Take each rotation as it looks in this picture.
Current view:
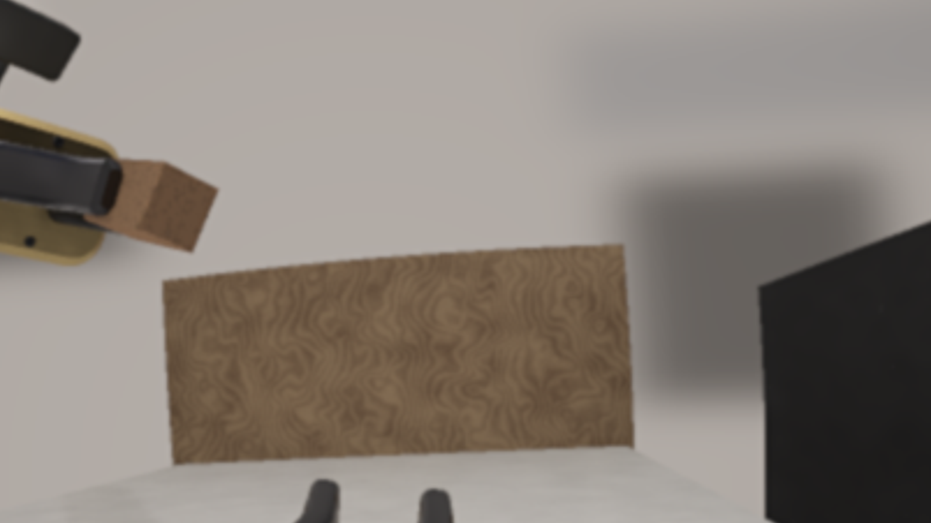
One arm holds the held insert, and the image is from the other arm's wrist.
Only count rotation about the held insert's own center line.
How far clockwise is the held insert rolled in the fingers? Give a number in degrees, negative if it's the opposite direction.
+7

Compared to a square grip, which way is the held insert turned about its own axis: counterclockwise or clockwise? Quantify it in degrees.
clockwise, 7 degrees

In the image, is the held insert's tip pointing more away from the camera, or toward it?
toward
